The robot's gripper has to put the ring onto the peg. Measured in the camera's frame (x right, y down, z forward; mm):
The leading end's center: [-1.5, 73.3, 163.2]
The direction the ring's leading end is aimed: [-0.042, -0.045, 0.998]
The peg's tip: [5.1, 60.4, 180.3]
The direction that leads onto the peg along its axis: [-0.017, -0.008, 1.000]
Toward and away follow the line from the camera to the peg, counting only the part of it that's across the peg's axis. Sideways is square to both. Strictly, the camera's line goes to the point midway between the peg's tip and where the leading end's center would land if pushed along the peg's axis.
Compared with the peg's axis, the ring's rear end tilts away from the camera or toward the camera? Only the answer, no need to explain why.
Away

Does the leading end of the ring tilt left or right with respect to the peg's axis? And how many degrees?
Left, 1.3°

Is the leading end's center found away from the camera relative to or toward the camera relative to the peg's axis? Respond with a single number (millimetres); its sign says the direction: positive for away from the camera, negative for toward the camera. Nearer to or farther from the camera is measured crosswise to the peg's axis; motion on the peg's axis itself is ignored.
12

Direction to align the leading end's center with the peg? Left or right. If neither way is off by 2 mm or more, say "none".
Right
